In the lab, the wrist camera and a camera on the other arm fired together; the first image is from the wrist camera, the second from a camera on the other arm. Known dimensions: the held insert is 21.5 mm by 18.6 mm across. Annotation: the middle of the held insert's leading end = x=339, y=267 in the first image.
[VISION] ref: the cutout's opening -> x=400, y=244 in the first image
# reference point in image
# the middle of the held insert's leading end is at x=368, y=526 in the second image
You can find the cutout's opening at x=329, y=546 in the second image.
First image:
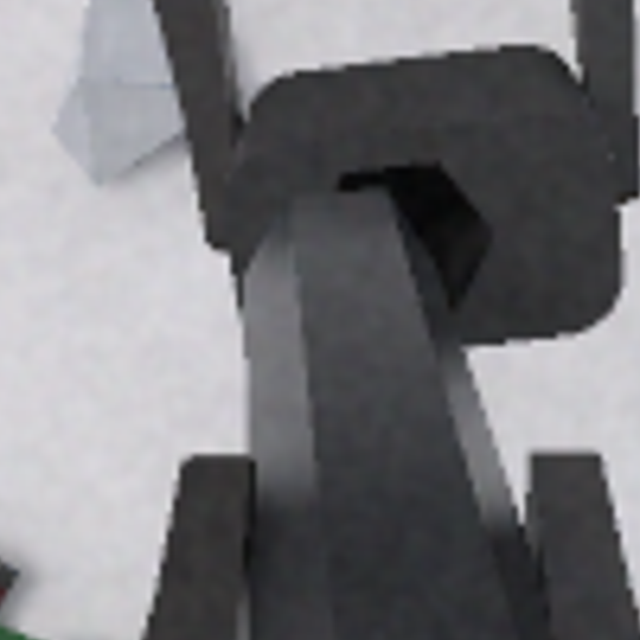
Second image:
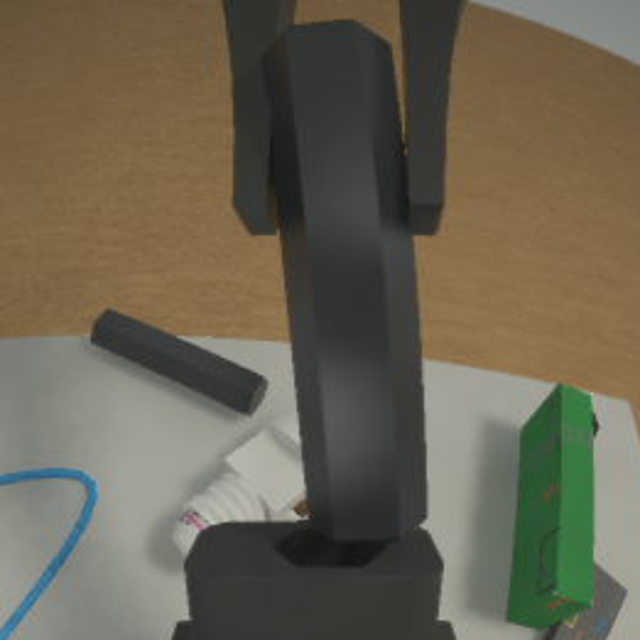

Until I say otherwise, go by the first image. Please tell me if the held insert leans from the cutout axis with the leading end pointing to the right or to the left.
left

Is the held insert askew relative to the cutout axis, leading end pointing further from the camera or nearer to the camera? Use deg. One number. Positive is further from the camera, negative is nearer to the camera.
0.5

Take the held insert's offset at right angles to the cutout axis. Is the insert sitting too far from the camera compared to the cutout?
Yes

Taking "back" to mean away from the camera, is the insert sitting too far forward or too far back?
too far back

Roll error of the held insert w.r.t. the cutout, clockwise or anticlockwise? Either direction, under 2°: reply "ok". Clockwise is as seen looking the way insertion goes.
clockwise

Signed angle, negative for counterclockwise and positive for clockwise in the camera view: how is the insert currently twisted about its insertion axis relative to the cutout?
6.2°
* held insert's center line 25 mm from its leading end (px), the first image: x=355, y=361
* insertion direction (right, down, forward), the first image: [0.00, -0.41, 0.91]
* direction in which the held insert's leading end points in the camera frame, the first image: [-0.09, -0.40, 0.91]
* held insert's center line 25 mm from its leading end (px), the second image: x=359, y=387
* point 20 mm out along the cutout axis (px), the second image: x=330, y=437
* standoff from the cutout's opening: 4 mm
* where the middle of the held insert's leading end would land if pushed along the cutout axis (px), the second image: x=367, y=545
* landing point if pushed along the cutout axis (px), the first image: x=340, y=254

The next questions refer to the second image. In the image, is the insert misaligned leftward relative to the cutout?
No
